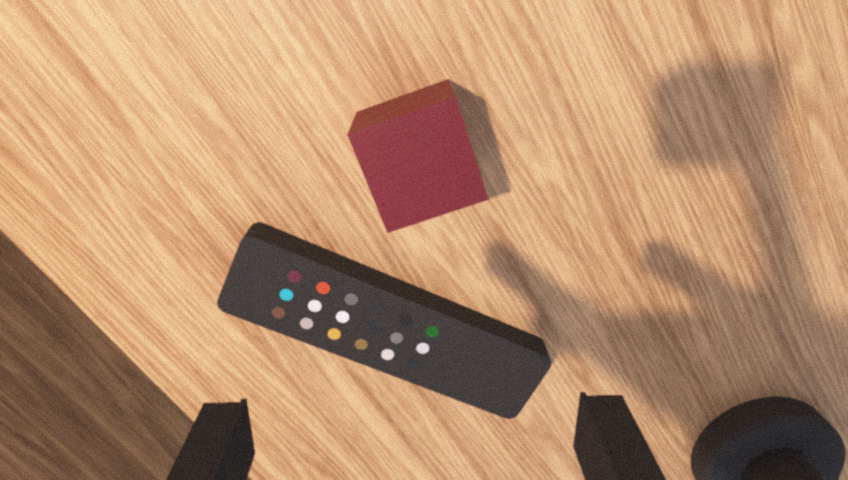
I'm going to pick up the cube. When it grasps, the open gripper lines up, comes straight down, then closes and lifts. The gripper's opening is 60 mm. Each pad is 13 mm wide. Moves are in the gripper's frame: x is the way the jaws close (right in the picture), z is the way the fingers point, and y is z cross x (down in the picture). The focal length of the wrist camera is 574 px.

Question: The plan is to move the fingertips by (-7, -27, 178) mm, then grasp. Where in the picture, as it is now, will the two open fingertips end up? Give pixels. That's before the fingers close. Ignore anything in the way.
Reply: (328, 101) and (462, 100)

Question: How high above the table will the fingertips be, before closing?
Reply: 25 mm

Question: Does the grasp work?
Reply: No
